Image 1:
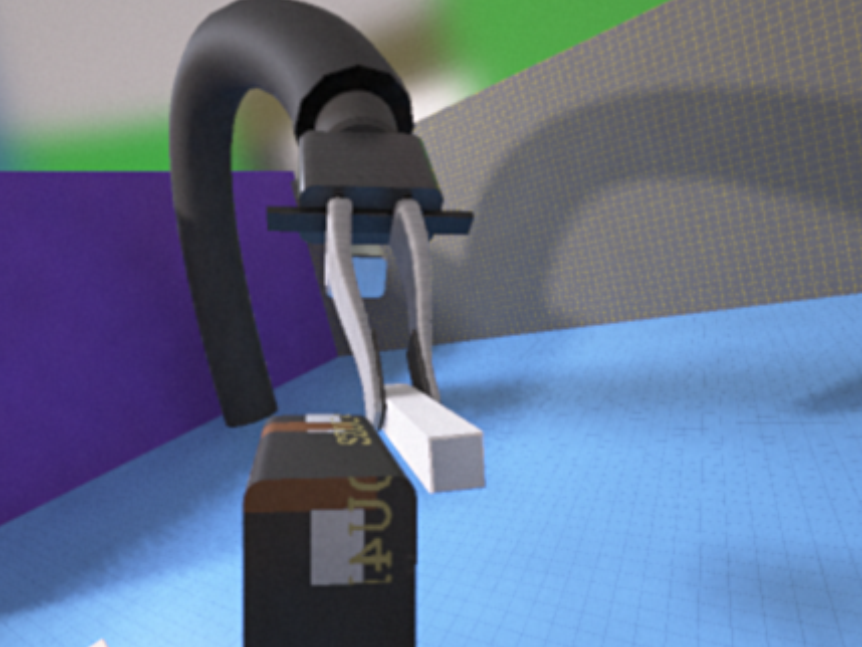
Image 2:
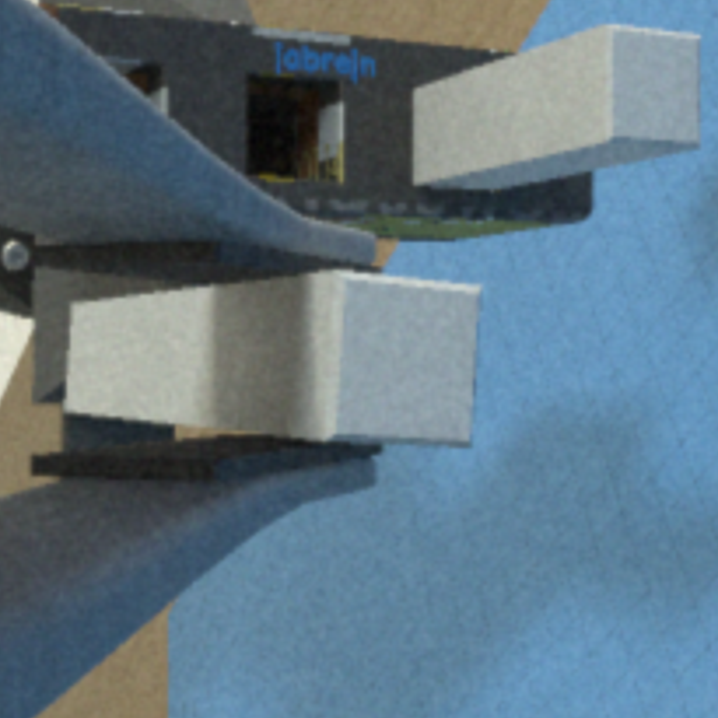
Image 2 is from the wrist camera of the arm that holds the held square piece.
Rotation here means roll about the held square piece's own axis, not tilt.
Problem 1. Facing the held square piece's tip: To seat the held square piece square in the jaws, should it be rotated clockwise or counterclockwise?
clockwise
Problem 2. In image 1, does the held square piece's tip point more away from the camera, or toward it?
toward
